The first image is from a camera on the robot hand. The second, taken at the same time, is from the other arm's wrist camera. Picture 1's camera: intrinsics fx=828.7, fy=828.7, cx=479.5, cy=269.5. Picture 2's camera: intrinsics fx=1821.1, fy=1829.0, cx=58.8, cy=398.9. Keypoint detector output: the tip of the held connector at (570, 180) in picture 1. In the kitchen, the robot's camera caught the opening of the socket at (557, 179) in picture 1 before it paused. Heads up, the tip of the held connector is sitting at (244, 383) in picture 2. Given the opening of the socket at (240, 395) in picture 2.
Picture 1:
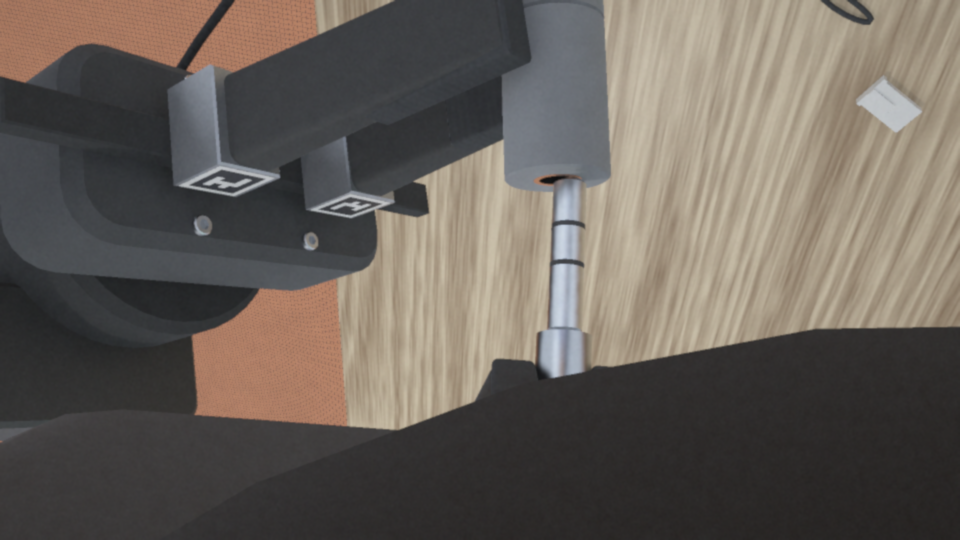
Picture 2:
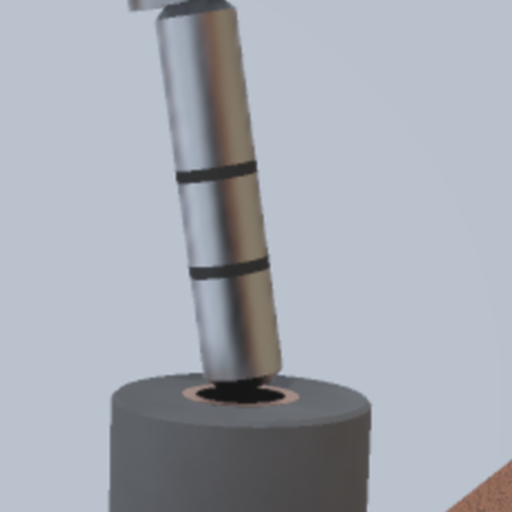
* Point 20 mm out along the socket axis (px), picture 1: (561, 283)
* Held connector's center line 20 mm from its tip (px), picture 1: (566, 281)
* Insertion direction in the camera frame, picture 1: [-0.02, -0.99, 0.14]
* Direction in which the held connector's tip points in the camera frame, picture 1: [0.06, -0.96, 0.27]
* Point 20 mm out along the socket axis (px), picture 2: (248, 137)
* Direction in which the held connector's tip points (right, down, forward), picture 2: [0.15, 0.97, 0.18]
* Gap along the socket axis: 0.5 mm
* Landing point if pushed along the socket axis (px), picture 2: (244, 389)
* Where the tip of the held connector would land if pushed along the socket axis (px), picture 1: (570, 178)
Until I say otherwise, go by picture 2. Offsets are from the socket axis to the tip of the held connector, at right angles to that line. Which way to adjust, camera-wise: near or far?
Near.
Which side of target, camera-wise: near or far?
Far.
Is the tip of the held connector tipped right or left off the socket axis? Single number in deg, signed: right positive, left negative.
9
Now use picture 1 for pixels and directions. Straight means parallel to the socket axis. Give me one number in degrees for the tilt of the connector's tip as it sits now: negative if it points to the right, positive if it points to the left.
-4°
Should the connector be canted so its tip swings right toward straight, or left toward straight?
Left
